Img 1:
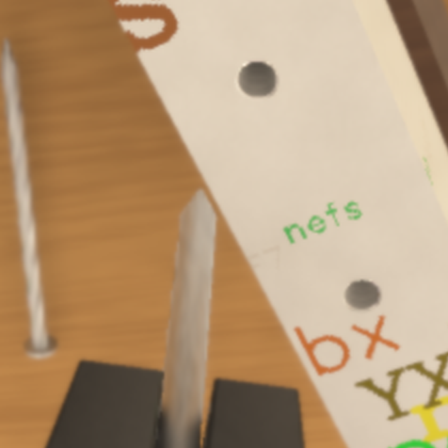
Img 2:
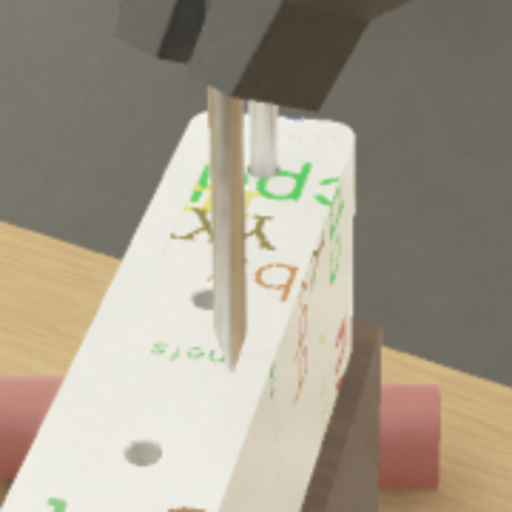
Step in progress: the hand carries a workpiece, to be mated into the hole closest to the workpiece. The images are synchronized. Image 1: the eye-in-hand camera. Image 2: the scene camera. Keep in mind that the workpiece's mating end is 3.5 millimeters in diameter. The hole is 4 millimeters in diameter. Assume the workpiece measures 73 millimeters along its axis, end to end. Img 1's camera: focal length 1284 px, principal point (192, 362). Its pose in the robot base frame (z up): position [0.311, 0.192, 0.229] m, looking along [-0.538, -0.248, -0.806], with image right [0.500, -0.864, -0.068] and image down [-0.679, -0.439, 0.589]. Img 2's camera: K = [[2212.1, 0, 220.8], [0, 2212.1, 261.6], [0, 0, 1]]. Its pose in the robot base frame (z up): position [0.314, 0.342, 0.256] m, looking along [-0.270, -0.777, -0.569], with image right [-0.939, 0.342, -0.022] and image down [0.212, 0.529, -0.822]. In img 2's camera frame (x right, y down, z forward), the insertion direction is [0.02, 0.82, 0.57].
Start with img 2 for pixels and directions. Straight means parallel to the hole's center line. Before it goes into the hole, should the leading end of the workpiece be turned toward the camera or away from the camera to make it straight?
away
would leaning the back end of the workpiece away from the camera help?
no
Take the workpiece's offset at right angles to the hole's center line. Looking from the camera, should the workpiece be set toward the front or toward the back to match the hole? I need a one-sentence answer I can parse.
It should be set toward the front.
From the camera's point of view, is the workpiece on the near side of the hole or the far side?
The far side.
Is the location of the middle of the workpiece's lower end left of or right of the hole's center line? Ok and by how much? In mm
right, 10 mm
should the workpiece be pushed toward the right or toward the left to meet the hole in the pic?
toward the left
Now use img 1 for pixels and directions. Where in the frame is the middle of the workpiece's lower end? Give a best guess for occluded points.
(200, 191)
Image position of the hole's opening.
(257, 80)
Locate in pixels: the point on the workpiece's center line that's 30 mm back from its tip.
(184, 370)
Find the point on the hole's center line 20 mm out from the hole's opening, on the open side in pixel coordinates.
(251, 171)
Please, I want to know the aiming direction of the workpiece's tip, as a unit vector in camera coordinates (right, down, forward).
[0.05, -0.61, 0.79]
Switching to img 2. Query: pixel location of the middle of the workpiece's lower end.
(231, 371)
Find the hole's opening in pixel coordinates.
(144, 452)
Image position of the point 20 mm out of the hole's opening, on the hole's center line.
(135, 300)
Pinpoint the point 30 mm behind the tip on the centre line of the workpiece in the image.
(226, 125)
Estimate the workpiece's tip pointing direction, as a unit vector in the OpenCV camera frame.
[0.02, 0.84, 0.55]
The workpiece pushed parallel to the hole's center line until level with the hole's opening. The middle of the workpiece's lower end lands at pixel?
(233, 432)
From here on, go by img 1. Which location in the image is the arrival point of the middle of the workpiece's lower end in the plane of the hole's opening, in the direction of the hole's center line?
(205, 154)
